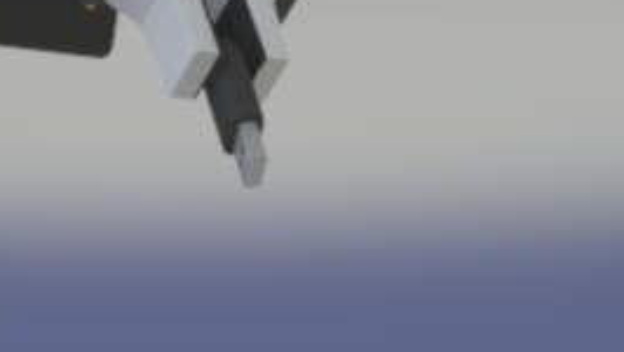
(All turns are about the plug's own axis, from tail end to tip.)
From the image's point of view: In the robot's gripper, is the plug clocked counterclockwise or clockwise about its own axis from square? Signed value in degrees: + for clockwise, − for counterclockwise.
-17
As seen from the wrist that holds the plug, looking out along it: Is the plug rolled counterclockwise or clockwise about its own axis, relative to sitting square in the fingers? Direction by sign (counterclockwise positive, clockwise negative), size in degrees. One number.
-17
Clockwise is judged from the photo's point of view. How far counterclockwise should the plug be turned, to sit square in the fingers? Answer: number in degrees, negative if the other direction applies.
-17
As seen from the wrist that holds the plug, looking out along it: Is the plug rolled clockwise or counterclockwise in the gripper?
Clockwise
